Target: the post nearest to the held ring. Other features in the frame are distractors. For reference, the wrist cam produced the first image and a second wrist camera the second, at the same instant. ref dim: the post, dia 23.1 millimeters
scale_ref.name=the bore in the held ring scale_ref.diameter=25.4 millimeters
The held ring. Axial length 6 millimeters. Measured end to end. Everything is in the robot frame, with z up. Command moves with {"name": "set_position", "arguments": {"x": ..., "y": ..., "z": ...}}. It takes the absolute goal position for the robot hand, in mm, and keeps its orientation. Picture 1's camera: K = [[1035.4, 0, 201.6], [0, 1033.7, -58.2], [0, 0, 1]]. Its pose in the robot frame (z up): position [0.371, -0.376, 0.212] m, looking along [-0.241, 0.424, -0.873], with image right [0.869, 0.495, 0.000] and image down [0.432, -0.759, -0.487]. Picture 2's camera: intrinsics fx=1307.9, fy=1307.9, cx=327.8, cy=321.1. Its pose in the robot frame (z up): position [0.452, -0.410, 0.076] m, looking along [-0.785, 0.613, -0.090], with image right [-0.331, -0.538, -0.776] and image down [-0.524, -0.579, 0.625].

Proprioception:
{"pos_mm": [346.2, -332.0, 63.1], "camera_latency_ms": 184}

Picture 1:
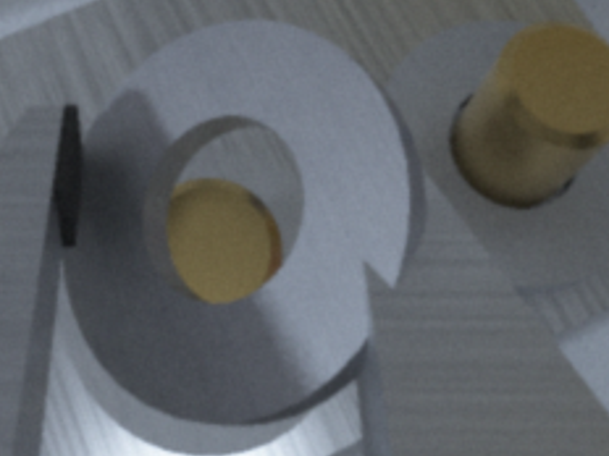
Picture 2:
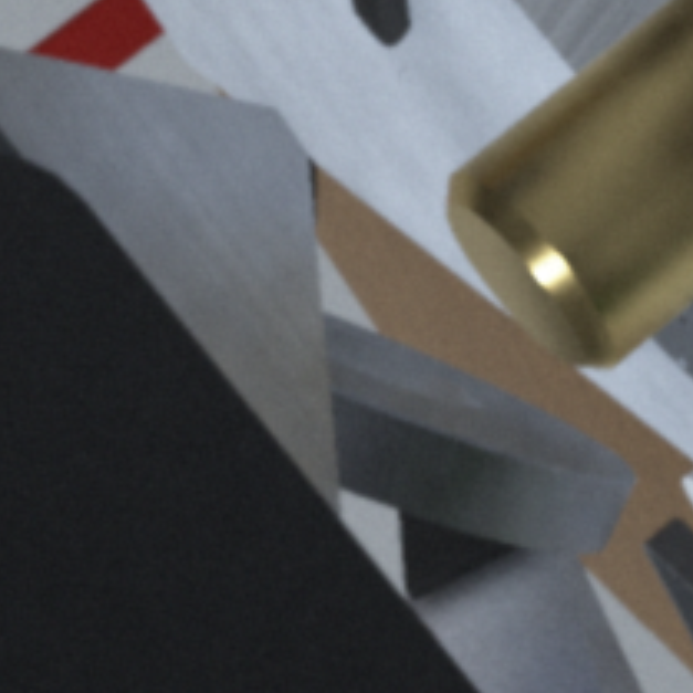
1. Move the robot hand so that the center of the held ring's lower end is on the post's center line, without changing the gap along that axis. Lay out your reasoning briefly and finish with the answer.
Now at [346.2, -332.0, 63.1]
Move by [-3.6, -3.2, 0.0]
x: 346.2 - 3.6 = 342.6
y: -332.0 - 3.2 = -335.2
z: 63.1 + 0.0 = 63.1
So: {"name": "set_position", "arguments": {"x": 342.6, "y": -335.2, "z": 63.1}}
